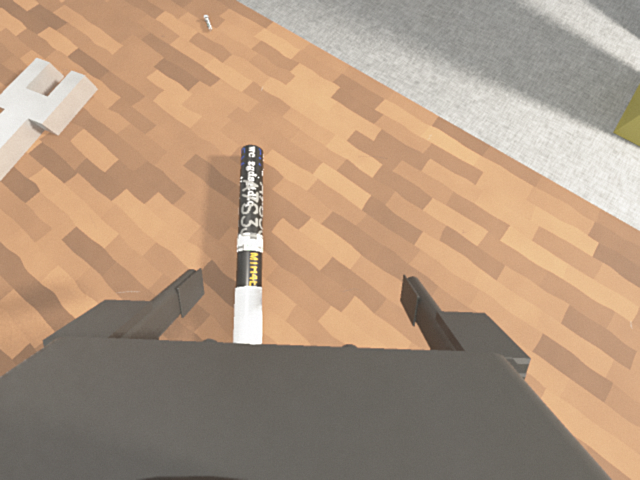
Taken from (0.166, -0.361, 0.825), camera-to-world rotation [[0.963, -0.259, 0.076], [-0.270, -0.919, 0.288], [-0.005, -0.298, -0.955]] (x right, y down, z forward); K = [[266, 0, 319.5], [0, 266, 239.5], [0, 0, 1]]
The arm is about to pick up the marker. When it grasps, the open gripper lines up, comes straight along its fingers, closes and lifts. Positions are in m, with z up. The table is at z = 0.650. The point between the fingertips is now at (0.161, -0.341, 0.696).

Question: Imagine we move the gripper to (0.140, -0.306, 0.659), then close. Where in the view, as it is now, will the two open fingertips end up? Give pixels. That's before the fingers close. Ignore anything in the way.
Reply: (186, 247) and (333, 251)

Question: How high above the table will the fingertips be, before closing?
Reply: 0.009 m

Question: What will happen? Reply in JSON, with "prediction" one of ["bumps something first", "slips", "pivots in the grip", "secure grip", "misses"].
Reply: {"prediction": "secure grip"}

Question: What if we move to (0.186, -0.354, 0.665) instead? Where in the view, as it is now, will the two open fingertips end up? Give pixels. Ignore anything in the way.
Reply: (270, 298) and (434, 304)

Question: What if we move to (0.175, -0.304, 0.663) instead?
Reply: (237, 228) and (385, 233)

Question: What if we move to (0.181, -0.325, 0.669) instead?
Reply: (250, 253) and (409, 259)
